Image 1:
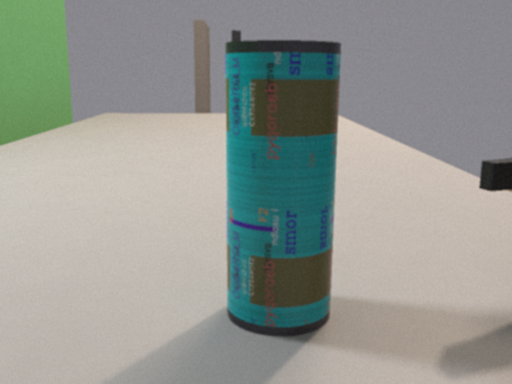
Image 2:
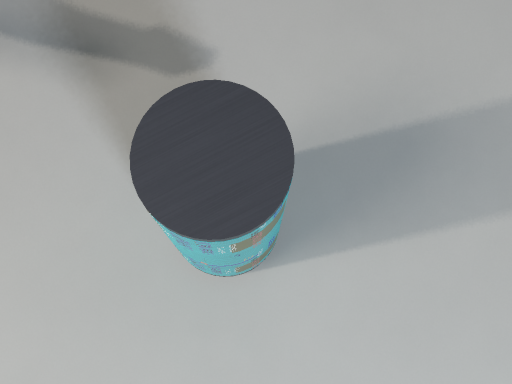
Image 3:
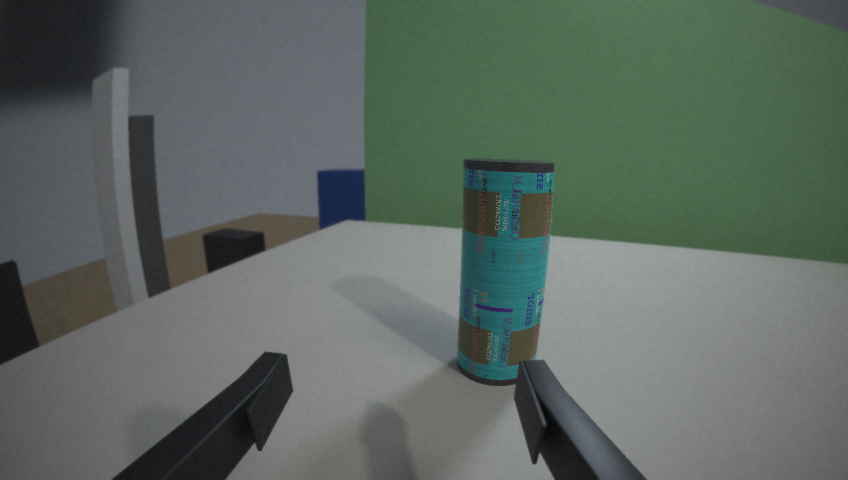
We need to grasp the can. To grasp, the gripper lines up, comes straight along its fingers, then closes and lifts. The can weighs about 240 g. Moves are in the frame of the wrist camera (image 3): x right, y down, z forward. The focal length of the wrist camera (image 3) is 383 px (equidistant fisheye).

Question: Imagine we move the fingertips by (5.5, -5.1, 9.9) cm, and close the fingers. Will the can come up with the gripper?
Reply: Yes.
